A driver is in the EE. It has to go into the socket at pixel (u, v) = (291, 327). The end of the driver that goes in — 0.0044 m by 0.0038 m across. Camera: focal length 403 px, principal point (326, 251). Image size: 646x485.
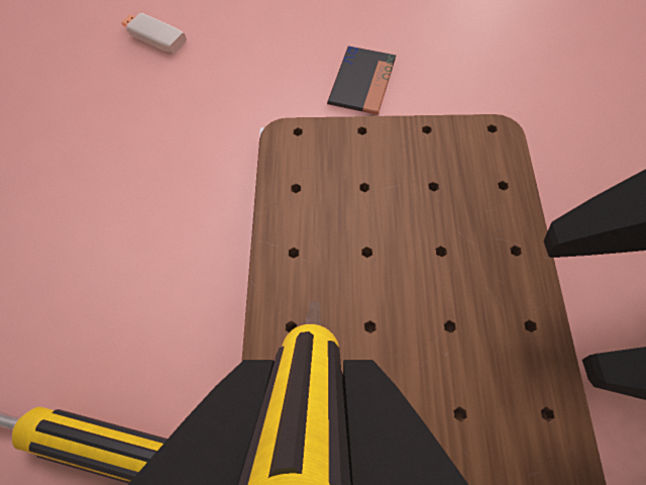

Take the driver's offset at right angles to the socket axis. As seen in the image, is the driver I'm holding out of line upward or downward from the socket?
upward
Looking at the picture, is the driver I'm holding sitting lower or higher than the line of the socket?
higher
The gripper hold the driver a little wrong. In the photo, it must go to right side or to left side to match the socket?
Left side
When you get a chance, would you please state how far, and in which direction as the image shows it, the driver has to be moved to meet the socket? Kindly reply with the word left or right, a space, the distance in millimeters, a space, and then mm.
left 9 mm
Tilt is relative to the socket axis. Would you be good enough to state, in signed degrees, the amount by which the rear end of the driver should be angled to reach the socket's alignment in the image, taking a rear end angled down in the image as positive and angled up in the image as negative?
-32°
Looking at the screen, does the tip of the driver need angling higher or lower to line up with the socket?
Lower
